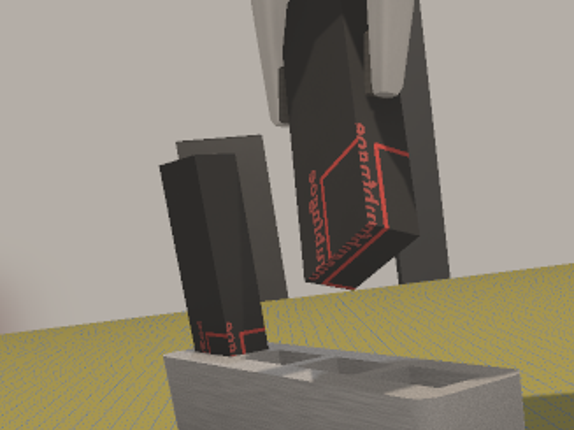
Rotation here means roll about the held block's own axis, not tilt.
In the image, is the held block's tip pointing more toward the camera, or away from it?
Toward
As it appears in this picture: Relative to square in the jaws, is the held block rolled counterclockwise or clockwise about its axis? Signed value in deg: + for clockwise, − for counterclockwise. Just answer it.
-3.9
